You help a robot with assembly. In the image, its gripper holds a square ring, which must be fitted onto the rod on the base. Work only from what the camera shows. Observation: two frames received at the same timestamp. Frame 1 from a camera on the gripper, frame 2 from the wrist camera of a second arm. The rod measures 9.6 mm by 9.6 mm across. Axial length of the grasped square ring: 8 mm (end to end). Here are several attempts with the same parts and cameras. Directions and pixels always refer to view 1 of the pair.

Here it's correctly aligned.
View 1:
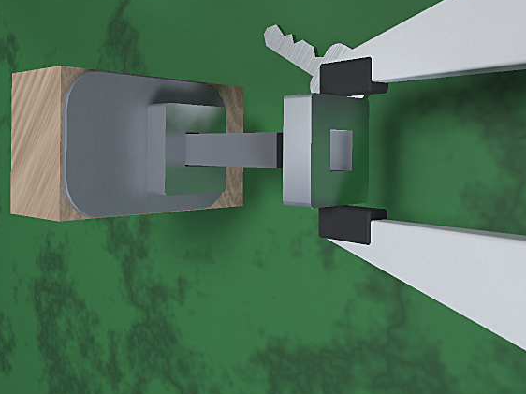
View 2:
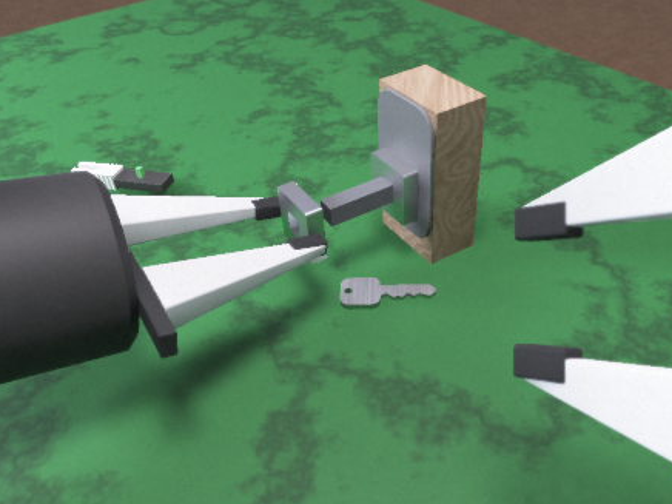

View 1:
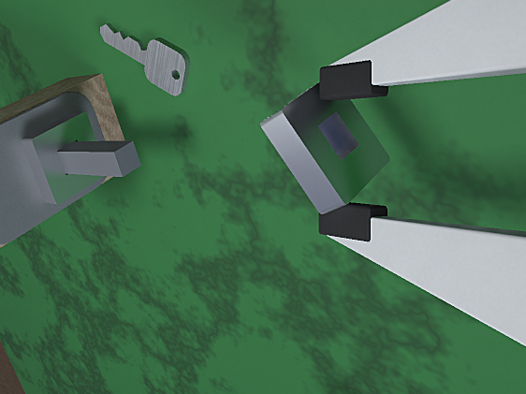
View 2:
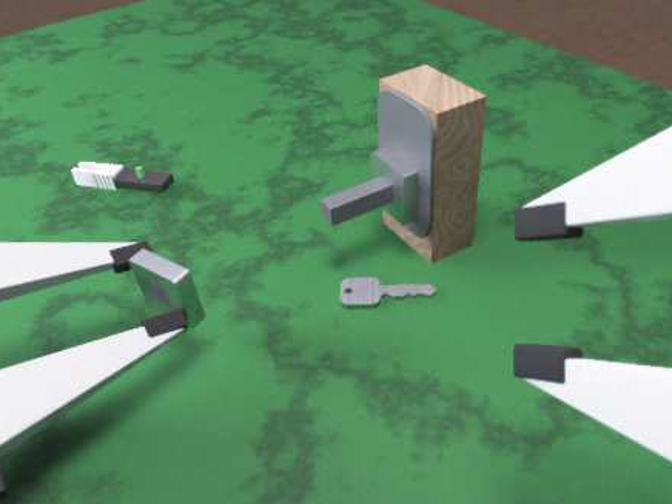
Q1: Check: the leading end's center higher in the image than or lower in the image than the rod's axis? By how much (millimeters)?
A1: 4 mm higher

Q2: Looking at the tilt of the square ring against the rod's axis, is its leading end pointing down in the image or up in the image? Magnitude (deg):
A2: 23 degrees down

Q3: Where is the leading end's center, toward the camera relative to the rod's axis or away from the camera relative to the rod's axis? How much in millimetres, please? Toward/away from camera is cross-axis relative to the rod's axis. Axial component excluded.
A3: 1 mm away

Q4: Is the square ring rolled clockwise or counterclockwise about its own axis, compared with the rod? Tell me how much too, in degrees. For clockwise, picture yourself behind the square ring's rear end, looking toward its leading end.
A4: 1 degree clockwise
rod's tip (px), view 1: (127, 158)
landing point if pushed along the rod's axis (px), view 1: (129, 147)
